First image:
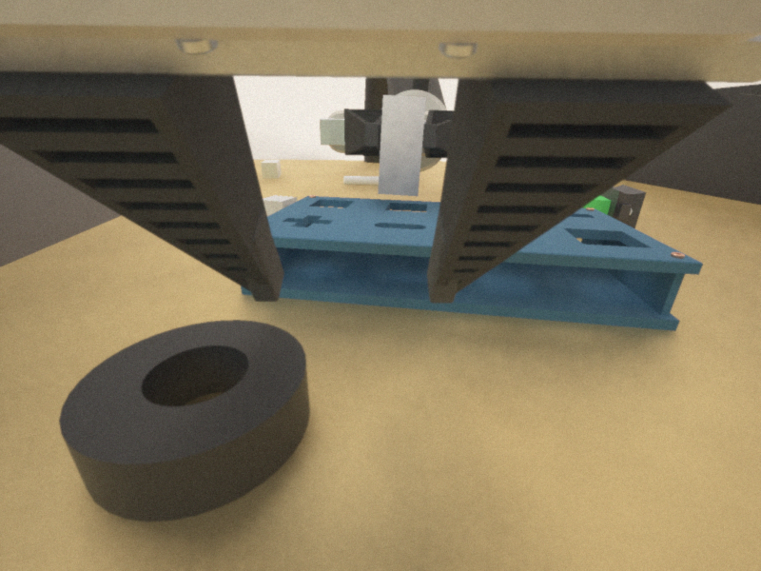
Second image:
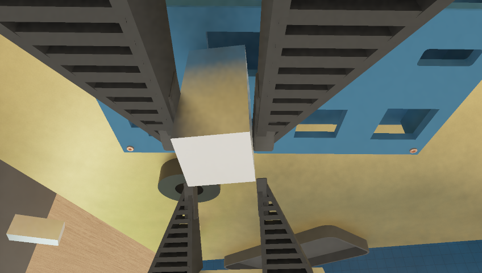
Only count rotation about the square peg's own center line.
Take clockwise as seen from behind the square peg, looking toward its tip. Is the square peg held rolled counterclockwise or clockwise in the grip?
counterclockwise
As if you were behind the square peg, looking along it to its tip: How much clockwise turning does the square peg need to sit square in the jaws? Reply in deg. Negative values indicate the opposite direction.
7
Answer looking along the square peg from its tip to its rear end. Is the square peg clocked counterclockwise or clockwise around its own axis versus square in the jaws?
clockwise
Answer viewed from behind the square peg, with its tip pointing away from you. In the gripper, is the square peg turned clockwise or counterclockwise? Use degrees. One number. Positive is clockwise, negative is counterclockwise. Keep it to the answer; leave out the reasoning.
-7
